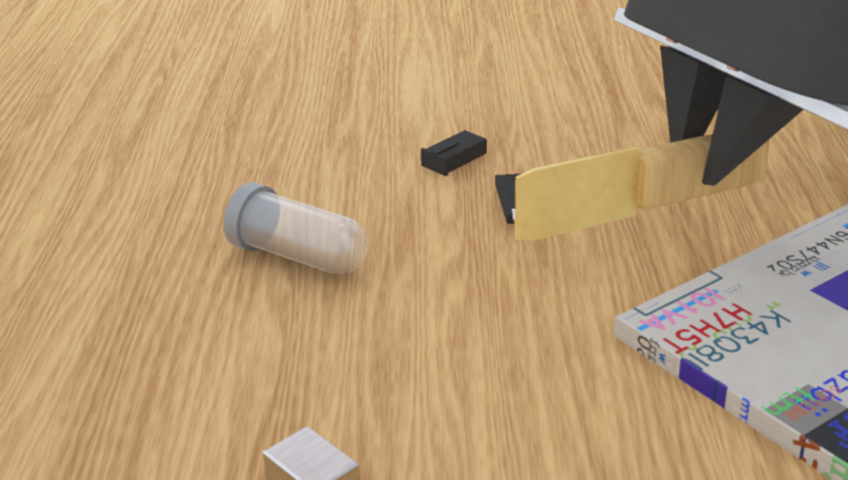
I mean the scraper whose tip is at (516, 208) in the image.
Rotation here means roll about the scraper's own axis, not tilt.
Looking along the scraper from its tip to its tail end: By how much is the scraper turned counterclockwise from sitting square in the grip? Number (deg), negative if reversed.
6
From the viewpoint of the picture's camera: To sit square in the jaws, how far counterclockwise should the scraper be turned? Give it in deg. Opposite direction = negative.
-6
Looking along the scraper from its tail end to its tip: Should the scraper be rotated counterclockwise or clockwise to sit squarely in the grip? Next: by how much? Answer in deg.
counterclockwise, 6°
